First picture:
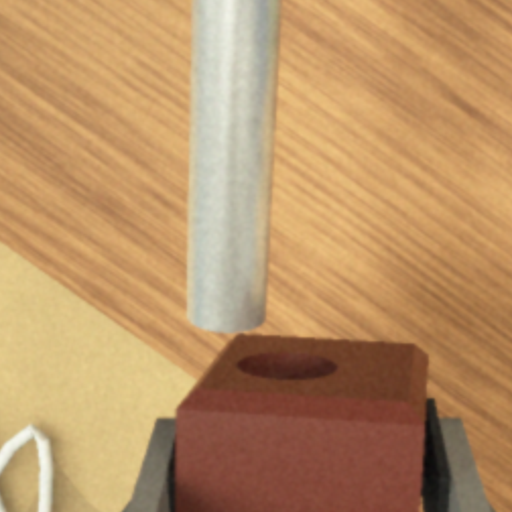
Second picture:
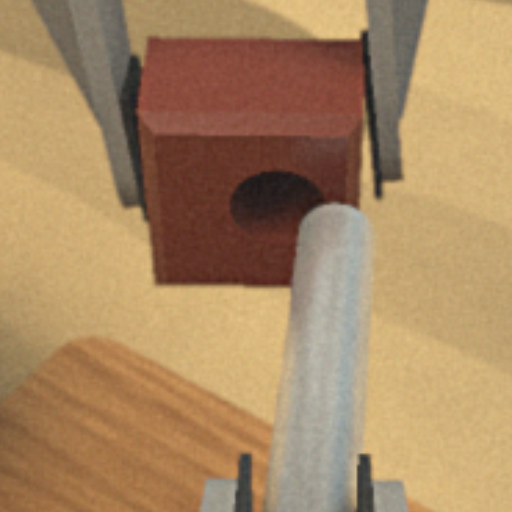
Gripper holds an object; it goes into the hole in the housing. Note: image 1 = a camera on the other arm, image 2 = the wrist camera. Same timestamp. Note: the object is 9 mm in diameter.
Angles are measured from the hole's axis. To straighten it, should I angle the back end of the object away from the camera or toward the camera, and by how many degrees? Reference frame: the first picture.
Away from the camera, 11 degrees

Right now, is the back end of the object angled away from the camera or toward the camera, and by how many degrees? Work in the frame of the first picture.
Toward the camera, 11 degrees

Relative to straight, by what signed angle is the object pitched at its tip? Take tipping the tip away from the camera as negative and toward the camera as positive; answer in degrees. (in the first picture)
-11°

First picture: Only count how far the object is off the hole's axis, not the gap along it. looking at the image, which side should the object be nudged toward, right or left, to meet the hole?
right

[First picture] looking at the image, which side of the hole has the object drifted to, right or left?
left

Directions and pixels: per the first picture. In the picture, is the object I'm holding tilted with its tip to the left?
Yes

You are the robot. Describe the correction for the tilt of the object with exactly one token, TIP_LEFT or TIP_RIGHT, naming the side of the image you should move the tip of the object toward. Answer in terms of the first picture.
TIP_RIGHT

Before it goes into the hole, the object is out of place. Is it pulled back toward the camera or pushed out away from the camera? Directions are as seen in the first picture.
Pushed out

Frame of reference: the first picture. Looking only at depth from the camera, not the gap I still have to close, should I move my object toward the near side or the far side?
Toward the near side.

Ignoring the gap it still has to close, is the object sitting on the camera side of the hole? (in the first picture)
No
